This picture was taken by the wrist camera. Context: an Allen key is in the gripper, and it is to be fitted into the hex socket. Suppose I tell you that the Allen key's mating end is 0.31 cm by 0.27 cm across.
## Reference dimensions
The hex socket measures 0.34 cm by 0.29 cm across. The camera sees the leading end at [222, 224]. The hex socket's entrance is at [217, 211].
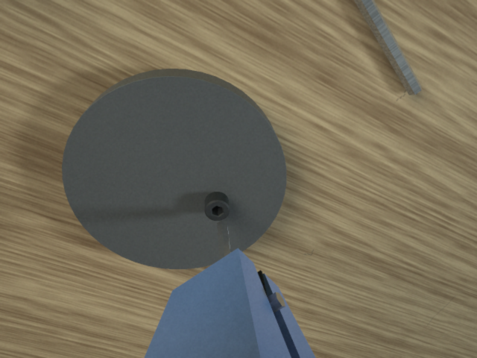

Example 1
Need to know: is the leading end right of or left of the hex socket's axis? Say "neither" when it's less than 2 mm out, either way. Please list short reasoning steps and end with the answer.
Leading end at [222, 224], hex socket at [217, 211]
Gap along the axis ≈ 2.2 mm
Pushed straight in, it lands at [221, 219]
Its miss has a component of 4.0 px right
Scale that way ≈ 3.64 px/mm
Offset = 4.0 / 3.64 = 1.1 mm
Final answer: neither
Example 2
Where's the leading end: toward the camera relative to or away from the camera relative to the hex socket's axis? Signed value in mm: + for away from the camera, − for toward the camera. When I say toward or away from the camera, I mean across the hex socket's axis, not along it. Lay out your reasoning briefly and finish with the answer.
Leading end at [222, 224], hex socket at [217, 211]
Gap along the axis ≈ 2.2 mm
Pushed straight in, it lands at [221, 219]
Its miss has a component of 8.4 px away from the camera
Scale that way ≈ 2.98 px/mm
Offset = 8.4 / 2.98 = 2.8 mm
Final answer: 2.8
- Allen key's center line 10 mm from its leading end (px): [224, 248]
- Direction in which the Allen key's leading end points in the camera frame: [-0.08, -0.49, 0.87]
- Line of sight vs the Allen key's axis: 37°
